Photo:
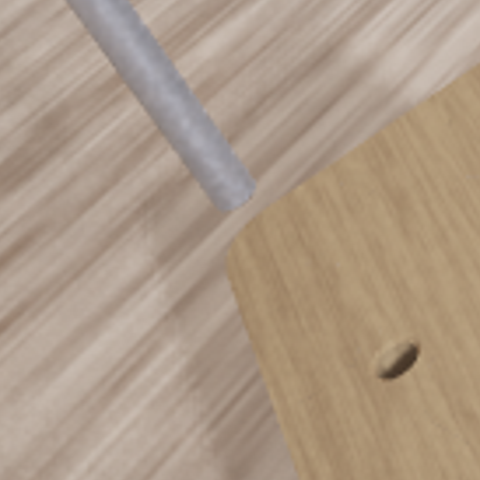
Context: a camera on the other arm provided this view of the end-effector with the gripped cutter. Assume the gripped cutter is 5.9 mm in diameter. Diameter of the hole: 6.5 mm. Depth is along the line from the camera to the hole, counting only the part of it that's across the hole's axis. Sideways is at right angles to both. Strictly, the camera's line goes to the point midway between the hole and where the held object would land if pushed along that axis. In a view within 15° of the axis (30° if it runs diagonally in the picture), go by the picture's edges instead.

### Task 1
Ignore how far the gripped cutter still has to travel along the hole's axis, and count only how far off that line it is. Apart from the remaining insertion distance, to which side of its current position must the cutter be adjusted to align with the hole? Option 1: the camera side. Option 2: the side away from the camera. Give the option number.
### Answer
1
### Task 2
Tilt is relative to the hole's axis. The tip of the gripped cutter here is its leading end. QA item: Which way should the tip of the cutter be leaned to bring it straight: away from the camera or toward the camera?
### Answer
The tip should be leaned 2° away from the camera.
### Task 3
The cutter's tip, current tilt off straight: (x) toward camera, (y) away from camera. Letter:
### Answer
x
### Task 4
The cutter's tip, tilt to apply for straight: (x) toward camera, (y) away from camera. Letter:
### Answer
y
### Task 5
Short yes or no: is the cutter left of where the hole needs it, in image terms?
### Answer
Yes
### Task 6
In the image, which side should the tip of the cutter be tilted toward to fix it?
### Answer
Right
